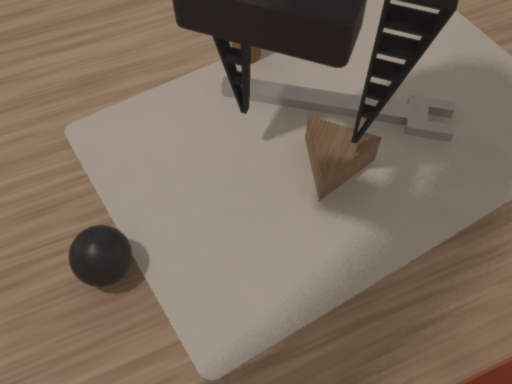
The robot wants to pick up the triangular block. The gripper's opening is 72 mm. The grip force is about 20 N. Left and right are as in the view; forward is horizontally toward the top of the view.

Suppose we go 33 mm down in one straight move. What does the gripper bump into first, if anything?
The triangular block
